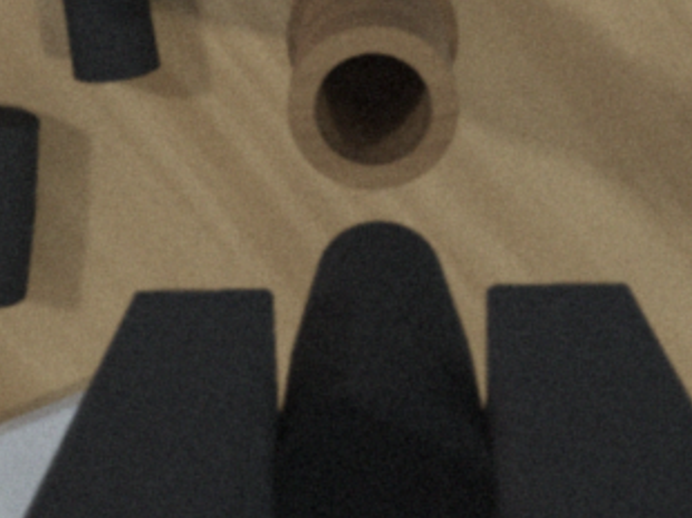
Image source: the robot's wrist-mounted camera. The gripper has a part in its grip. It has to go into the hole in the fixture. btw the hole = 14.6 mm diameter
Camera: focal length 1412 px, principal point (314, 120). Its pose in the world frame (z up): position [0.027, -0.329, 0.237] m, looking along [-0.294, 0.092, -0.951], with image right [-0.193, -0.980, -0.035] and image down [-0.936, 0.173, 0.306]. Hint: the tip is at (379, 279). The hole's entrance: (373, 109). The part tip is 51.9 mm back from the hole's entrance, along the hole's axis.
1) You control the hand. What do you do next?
Shift the part 0.8 mm away from the viewer. Then guide it straight in.

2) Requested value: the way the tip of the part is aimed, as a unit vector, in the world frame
[0.00, 0.00, -1.00]

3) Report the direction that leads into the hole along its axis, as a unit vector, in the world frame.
[0.00, 0.00, -1.00]

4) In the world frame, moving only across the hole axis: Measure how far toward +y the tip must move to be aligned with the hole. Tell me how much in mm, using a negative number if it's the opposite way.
+0.5

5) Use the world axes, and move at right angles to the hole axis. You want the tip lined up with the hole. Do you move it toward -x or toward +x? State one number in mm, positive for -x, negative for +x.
+0.7

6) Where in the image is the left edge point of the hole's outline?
(313, 110)

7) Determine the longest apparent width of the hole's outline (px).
119 px

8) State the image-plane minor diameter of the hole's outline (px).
113 px

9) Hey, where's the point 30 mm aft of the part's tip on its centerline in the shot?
(383, 464)

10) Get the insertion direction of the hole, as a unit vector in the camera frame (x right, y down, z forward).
[0.04, -0.31, 0.95]

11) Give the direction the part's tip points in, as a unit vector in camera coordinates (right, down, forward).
[0.03, -0.31, 0.95]

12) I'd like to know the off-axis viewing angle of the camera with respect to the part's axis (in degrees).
24.3°

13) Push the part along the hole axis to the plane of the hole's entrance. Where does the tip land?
(375, 103)
